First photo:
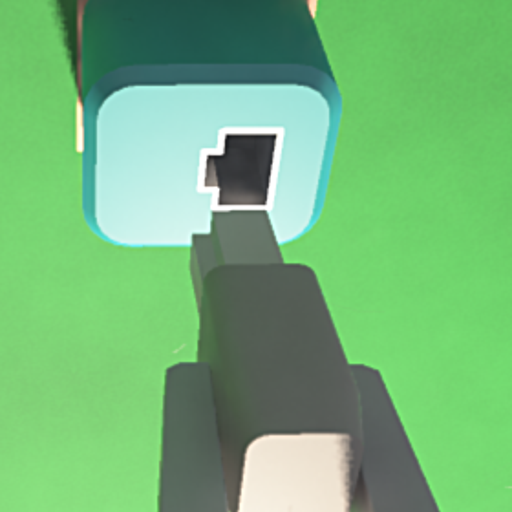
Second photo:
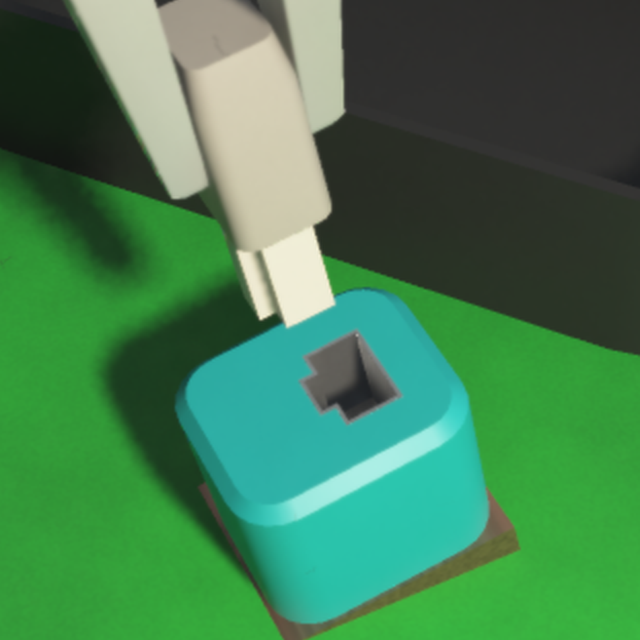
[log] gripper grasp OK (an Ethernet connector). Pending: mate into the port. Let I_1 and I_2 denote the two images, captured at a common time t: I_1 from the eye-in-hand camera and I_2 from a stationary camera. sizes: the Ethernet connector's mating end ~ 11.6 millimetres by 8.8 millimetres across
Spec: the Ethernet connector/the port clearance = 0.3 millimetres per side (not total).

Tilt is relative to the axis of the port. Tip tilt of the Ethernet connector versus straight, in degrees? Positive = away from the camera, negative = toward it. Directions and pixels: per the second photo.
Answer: -6°
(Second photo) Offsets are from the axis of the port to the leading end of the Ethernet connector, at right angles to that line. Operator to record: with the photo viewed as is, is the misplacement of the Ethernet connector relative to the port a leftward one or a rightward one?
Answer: Leftward
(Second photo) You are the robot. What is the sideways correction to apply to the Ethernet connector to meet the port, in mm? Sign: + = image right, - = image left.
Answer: +4.2 mm
